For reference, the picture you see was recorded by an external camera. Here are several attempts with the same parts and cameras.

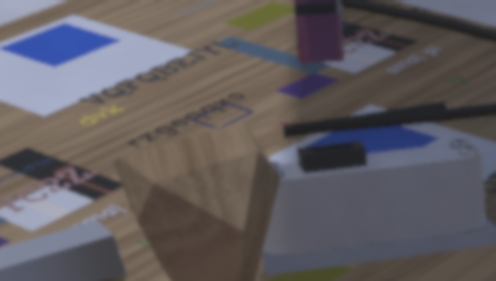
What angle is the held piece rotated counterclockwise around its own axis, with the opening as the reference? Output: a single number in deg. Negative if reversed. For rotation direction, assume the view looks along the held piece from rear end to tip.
+2
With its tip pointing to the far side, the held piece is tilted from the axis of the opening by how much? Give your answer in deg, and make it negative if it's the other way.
-10
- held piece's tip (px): (322, 62)

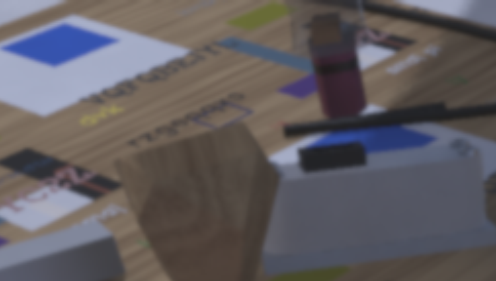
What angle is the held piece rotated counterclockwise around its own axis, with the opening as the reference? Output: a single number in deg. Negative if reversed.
-14
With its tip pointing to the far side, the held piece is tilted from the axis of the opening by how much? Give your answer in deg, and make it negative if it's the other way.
+8
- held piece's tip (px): (345, 114)

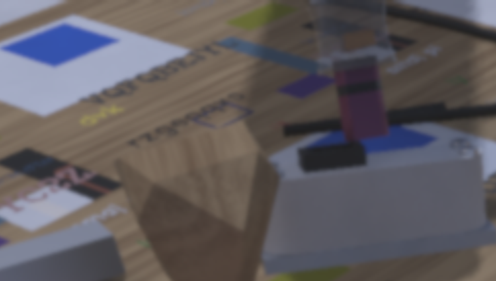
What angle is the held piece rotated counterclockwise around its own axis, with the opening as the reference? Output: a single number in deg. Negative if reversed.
0
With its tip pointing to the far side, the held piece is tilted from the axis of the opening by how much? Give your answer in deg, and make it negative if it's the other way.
-11
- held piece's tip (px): (368, 138)

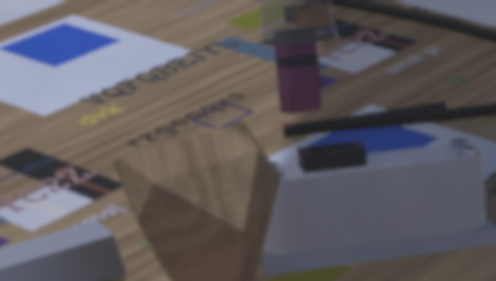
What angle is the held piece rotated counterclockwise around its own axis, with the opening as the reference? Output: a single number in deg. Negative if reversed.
+17
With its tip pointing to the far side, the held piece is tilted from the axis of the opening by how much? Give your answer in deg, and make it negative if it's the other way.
0
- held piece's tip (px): (304, 110)

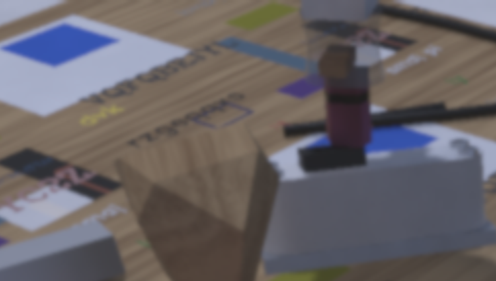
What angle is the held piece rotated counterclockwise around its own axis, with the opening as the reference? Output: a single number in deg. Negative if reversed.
-25
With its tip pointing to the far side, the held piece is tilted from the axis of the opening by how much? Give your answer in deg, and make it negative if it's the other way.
+10
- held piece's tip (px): (348, 144)

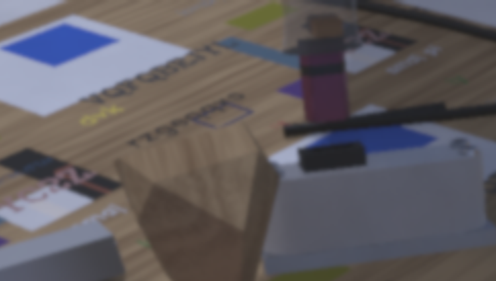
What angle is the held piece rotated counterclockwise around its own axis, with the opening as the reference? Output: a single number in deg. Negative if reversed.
0
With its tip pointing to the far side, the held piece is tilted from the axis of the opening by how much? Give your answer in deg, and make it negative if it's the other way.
0
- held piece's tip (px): (328, 119)

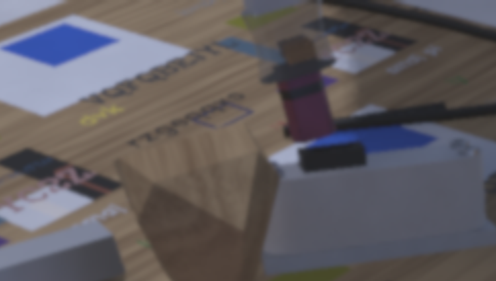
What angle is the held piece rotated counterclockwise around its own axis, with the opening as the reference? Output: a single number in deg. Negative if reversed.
+3
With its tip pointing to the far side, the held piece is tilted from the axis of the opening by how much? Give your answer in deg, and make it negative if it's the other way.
+2
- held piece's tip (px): (316, 138)

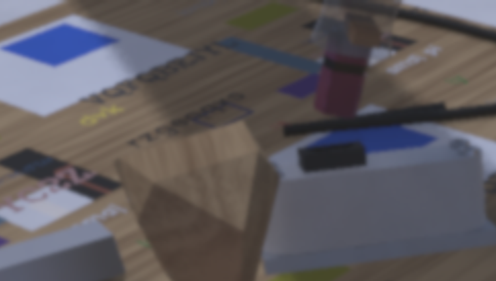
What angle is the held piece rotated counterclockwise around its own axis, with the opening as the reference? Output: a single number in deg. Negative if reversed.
+1
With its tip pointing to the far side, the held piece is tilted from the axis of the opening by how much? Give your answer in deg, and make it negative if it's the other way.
+9
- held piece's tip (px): (336, 113)
